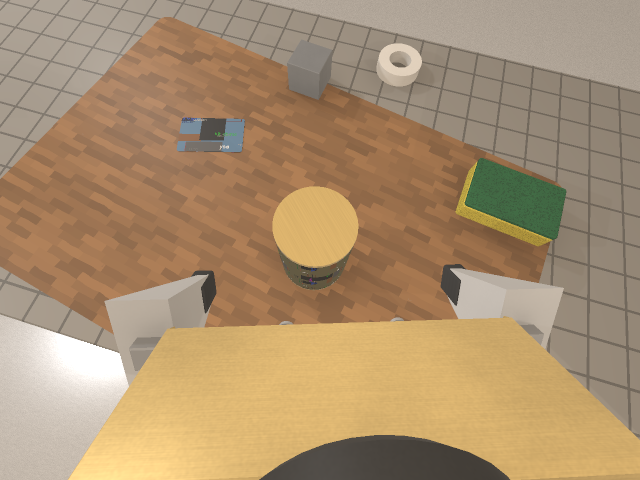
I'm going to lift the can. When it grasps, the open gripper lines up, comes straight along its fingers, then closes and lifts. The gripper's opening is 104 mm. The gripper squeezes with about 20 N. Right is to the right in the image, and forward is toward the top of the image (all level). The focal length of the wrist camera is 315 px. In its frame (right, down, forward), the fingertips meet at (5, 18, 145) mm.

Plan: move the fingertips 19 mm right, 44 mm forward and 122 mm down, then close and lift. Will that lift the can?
No.
